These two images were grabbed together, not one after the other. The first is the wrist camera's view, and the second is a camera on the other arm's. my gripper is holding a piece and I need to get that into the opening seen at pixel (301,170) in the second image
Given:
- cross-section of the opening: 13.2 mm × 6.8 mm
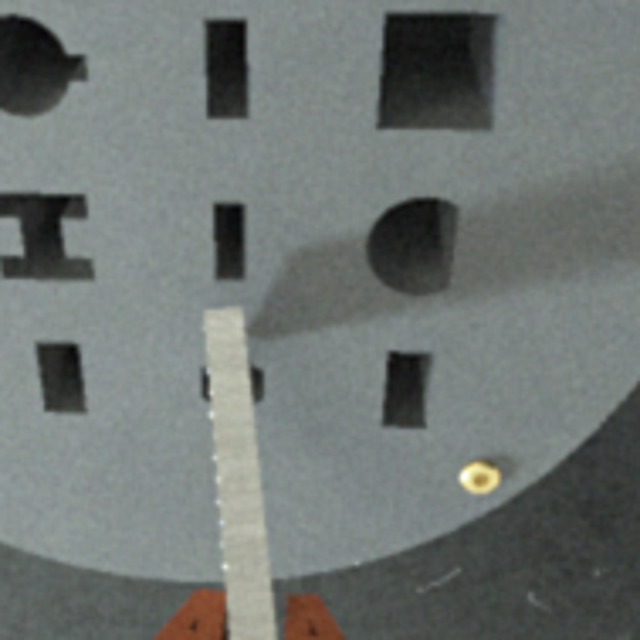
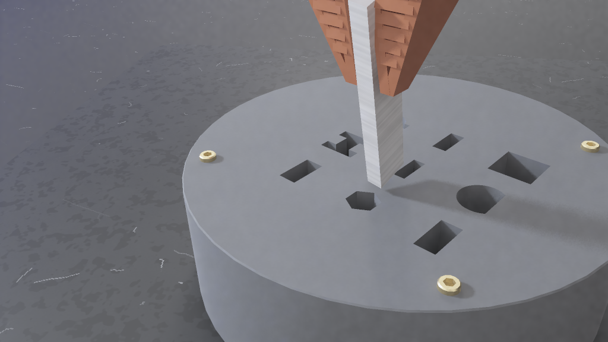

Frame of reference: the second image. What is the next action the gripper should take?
Tilt the piece's rear end 6° right and 21° away from the camera, pivoting on its tip. Shift the piece 27 mm left and 8 mm away from the camera. Then guide it straight in.
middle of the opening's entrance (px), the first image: [61, 378]
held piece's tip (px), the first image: [224, 334]
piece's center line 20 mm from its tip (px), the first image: [235, 458]
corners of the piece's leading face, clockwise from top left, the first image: [204, 310], [242, 307], [243, 357], [208, 360]
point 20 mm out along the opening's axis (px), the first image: [30, 464]
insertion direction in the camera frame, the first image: [0.08, -0.59, 0.80]
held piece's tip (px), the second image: [385, 172]
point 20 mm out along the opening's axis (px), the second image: [298, 115]
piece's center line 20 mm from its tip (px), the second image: [382, 129]
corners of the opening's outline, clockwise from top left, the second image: [279, 175], [307, 159], [322, 166], [294, 182]
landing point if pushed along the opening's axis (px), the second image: [385, 183]
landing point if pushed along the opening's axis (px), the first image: [227, 318]
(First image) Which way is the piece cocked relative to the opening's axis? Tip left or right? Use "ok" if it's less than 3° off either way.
left
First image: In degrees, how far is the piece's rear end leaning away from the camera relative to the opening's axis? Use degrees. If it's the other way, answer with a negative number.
+17
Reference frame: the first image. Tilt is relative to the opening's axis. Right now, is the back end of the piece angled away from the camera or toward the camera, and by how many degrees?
Away from the camera, 17 degrees
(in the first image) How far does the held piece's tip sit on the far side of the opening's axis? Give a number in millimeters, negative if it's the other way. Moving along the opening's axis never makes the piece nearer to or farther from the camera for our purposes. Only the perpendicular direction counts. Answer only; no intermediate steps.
-18
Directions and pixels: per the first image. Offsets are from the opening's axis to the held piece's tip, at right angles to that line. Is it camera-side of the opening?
Yes.
